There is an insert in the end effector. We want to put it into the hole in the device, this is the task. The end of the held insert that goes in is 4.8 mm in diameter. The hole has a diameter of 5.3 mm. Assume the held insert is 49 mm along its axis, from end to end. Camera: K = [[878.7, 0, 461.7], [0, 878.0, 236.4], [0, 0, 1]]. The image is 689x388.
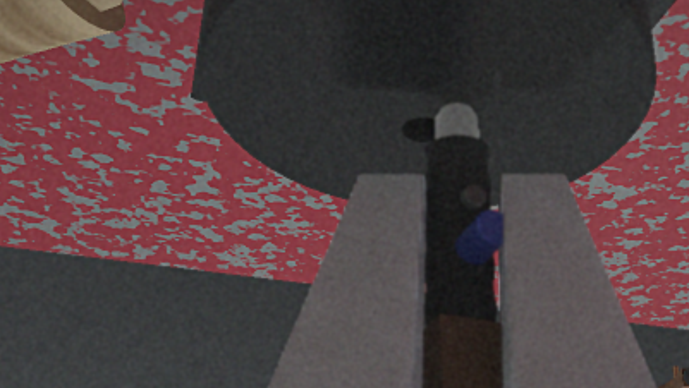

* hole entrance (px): [423, 130]
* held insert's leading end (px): [456, 113]
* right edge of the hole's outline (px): [445, 130]
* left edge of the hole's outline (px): [401, 129]
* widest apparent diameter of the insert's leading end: 33 px
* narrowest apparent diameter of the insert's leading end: 19 px
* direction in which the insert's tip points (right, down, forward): [-0.02, -0.89, 0.46]
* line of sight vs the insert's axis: 55°
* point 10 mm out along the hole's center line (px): [421, 202]
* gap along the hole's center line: 1.9 mm
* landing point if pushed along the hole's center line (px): [456, 99]

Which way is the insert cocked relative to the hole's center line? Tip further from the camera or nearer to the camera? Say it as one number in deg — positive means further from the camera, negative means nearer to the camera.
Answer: 0

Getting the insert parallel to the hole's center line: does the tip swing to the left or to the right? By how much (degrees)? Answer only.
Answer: 1° right

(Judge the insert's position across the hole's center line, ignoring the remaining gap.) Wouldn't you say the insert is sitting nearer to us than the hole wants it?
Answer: Yes

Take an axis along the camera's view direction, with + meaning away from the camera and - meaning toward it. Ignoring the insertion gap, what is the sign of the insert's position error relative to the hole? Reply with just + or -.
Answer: -
